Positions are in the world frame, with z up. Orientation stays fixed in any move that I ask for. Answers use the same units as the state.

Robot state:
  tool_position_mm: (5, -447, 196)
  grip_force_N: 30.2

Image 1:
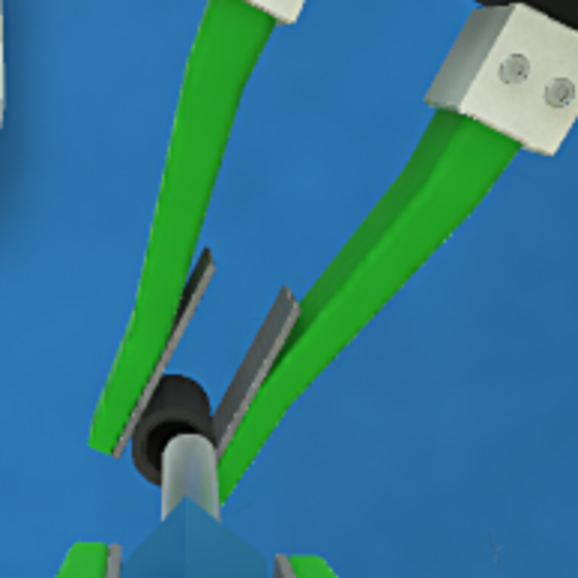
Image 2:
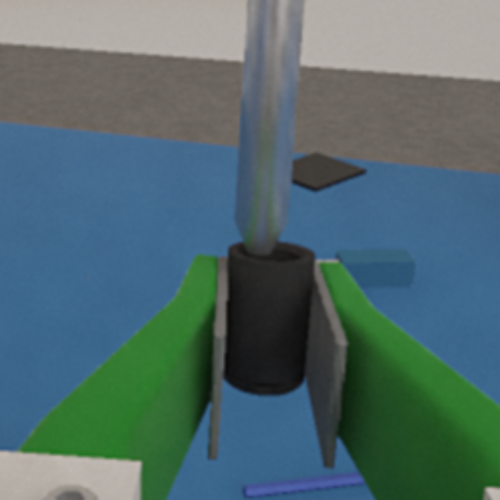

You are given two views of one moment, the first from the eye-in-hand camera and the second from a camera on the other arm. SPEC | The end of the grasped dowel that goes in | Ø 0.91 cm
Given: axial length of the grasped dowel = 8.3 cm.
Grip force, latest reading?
30.2 N
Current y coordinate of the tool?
-447 mm
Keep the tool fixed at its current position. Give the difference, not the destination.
(0, 0, 0)
